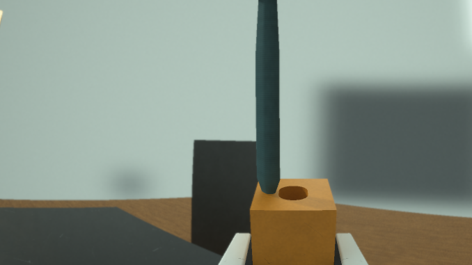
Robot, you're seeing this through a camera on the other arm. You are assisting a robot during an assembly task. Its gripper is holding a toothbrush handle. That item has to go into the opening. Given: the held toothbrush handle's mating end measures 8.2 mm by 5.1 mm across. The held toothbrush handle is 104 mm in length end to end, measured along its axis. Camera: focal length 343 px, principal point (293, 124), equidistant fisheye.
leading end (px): (268, 191)
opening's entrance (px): (293, 192)
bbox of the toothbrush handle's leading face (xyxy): [261, 189, 275, 194]
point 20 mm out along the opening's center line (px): (293, 123)
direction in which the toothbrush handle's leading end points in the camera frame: [0.00, 0.99, 0.12]

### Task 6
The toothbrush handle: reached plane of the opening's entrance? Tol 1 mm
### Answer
yes
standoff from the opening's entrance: 0 mm
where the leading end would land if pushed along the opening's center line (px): (268, 192)

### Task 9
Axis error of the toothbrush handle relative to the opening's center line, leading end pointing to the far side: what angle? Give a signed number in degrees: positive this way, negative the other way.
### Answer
-3

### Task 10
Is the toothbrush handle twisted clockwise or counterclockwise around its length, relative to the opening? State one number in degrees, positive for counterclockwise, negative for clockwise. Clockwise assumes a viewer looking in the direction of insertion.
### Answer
33
